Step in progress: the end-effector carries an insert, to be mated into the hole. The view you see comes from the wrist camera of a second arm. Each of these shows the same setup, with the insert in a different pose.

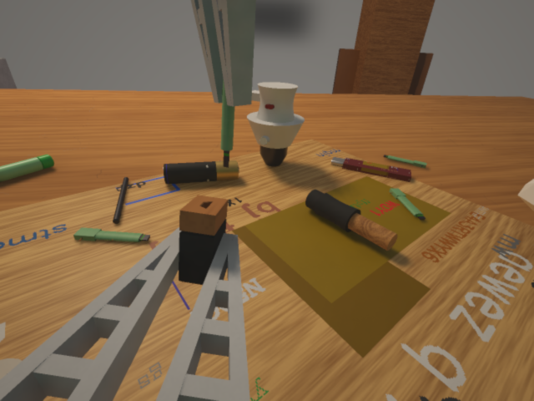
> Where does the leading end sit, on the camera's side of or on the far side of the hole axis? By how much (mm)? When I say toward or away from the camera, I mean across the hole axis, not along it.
2.5 mm to the far side
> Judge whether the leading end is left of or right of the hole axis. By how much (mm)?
5.3 mm right
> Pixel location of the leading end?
[226, 165]
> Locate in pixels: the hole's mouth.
[205, 204]

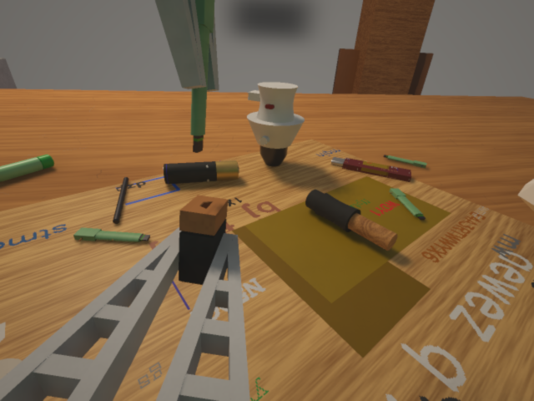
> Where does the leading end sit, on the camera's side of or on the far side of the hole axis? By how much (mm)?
6.2 mm to the far side
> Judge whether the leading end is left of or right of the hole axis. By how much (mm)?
3.2 mm left
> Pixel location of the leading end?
[197, 151]
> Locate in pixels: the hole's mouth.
[205, 204]

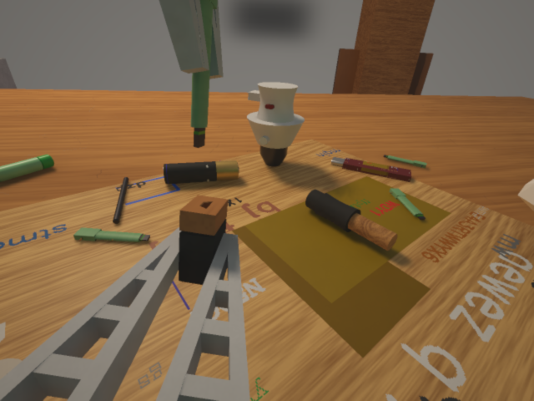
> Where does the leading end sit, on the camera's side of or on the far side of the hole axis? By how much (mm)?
4.0 mm to the camera's side
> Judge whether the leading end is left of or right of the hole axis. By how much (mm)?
2.7 mm left
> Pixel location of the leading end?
[198, 146]
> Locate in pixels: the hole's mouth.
[205, 204]

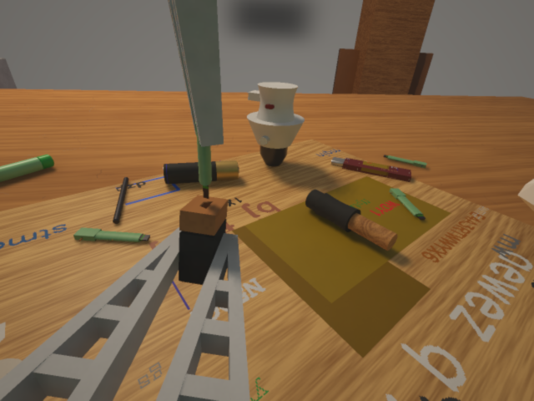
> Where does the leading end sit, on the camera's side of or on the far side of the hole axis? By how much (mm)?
0.3 mm to the camera's side
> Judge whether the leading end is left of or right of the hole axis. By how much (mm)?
0.0 mm
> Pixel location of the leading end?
[206, 194]
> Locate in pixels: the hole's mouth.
[205, 204]

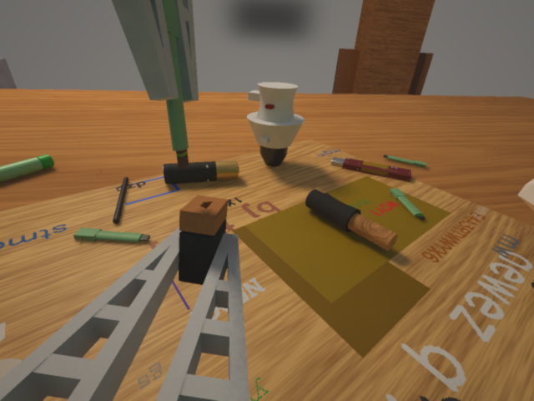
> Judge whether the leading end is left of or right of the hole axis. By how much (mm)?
6.8 mm left
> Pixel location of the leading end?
[183, 167]
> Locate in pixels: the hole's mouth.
[205, 204]

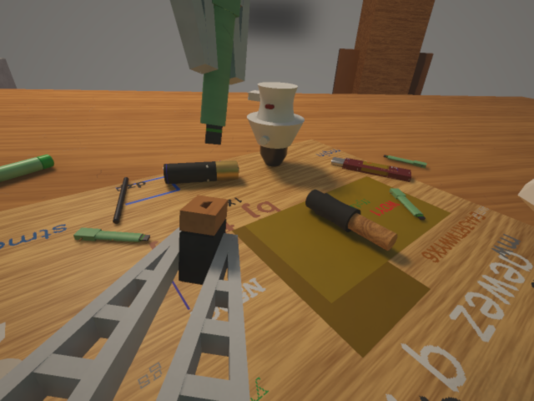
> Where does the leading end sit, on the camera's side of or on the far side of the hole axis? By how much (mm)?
1.2 mm to the camera's side
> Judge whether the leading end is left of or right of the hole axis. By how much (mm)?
0.7 mm right
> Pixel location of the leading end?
[211, 143]
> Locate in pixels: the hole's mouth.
[205, 204]

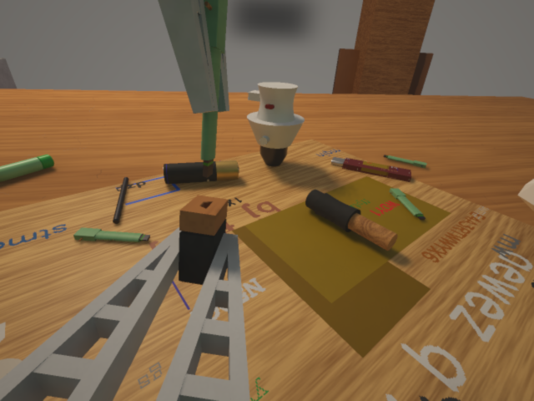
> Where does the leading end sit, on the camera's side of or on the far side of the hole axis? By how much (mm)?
0.0 mm
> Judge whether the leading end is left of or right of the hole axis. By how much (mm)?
0.0 mm
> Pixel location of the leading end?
[207, 175]
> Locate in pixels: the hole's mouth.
[205, 204]

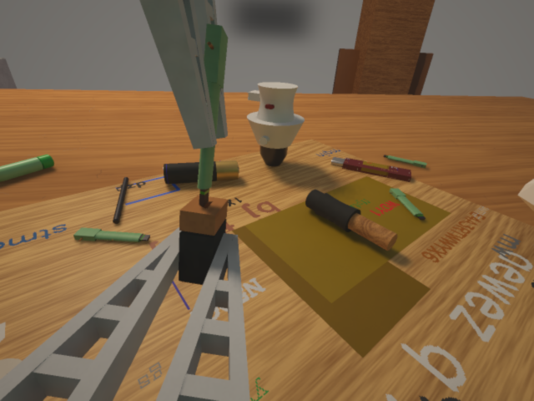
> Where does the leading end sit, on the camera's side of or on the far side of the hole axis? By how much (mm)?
2.4 mm to the camera's side
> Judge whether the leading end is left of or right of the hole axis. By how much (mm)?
0.8 mm left
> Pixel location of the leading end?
[203, 204]
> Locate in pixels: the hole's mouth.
[205, 204]
